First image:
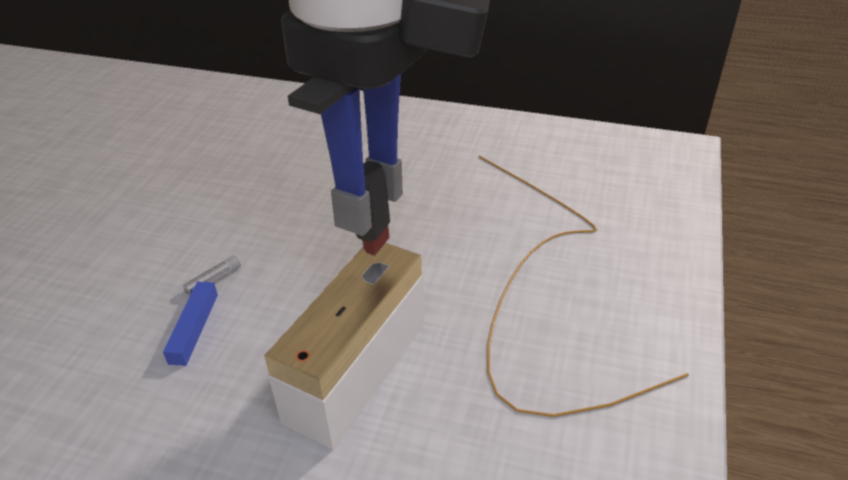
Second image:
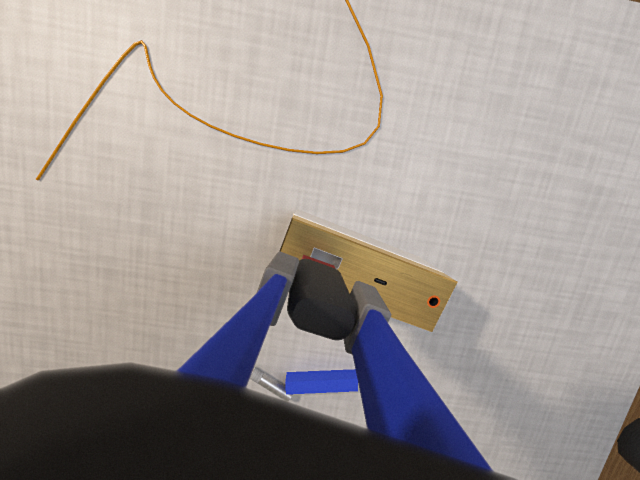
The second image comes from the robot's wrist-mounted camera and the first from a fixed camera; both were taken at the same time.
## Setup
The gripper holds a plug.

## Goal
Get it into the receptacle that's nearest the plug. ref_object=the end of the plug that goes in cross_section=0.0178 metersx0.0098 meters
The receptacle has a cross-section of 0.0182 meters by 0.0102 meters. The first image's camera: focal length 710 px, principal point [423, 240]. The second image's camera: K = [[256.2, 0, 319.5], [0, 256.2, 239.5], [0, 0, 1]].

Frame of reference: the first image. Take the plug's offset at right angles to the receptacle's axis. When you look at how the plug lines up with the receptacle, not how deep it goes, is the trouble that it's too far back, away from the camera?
Yes
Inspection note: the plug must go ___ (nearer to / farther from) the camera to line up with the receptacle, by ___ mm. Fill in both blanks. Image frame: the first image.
Nearer to, 5.7 mm
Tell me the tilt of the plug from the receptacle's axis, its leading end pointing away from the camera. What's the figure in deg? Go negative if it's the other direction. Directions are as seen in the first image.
1.8
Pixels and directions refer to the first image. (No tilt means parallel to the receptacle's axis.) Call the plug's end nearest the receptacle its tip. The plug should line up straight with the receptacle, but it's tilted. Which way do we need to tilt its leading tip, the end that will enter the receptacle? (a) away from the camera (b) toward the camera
b
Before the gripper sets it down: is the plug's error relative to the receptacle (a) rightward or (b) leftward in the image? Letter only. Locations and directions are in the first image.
a
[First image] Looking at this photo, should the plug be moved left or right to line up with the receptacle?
It should be moved left.
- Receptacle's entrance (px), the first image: [374, 272]
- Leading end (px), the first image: [375, 244]
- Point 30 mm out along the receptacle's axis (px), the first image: [370, 235]
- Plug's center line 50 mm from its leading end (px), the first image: [367, 179]
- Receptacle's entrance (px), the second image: [325, 260]
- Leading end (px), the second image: [315, 268]
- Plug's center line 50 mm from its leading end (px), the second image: [322, 311]
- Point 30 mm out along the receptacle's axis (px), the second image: [328, 277]
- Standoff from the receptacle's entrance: 17.6 mm
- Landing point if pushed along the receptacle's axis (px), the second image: [315, 259]
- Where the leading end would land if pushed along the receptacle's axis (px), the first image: [377, 265]
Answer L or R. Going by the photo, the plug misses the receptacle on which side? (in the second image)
L
